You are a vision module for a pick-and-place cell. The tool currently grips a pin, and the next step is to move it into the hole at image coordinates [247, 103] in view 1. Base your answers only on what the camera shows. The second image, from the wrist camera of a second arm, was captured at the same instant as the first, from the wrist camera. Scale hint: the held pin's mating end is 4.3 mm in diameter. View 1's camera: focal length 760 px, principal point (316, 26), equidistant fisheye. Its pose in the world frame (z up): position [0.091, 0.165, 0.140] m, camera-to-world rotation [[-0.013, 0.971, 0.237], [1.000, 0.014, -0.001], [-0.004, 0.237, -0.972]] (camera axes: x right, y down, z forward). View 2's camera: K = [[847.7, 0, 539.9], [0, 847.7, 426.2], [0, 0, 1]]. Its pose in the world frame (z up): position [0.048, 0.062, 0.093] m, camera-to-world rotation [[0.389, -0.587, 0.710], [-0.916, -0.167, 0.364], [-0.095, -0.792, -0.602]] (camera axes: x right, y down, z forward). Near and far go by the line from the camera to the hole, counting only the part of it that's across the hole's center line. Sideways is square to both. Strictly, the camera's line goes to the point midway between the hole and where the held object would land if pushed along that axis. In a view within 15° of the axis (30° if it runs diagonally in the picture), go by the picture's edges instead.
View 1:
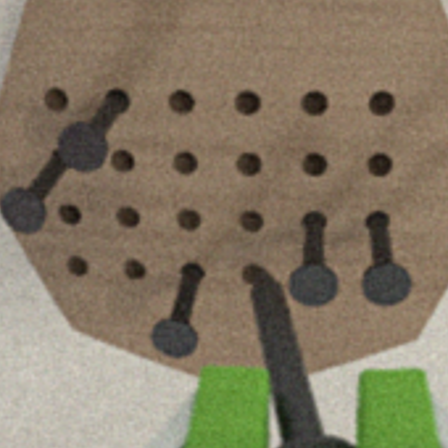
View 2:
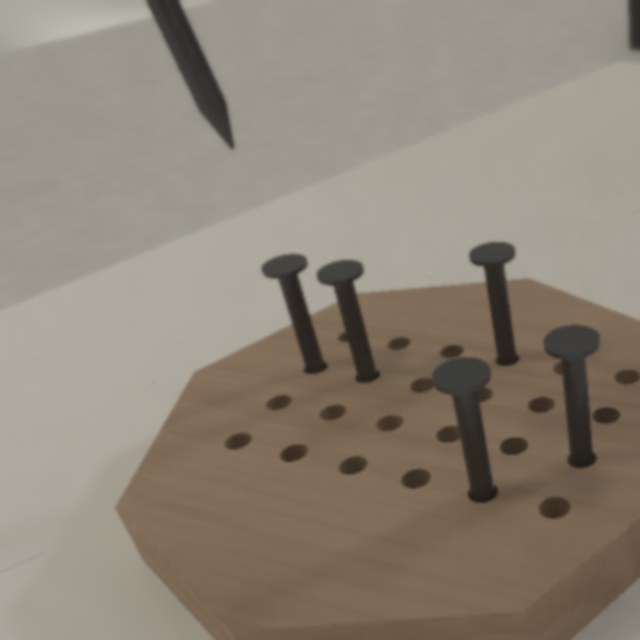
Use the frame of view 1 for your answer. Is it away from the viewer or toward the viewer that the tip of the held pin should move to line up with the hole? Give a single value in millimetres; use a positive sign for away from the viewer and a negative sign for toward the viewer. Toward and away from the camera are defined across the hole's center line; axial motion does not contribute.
-0.8
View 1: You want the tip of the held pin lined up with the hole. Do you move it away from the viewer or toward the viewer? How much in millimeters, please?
toward, 0.8 mm
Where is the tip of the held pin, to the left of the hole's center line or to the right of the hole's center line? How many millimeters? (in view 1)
right, 7.3 mm
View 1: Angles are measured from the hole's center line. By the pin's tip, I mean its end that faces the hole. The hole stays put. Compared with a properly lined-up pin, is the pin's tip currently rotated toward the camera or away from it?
The tip is rotated 3.0° away from the camera.
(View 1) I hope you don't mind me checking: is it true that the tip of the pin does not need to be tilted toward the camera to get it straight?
No
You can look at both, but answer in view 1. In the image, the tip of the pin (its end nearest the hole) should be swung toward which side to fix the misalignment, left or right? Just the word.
right
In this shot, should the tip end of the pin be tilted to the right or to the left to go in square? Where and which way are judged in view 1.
It should be tilted to the right.
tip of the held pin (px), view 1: (261, 267)
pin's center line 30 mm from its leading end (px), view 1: (297, 417)
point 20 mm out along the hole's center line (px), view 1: (237, 140)
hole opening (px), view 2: (353, 465)
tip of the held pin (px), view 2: (233, 149)
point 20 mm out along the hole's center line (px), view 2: (326, 377)
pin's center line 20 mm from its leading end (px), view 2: (166, 8)
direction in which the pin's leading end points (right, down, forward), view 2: [0.27, 0.80, 0.53]
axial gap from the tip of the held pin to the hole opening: 59.0 mm
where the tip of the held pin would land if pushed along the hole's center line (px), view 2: (329, 451)
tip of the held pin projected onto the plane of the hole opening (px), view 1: (281, 113)
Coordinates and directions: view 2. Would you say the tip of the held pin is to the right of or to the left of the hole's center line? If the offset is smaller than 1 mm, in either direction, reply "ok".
left
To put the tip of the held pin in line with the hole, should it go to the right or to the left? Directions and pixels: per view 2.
right
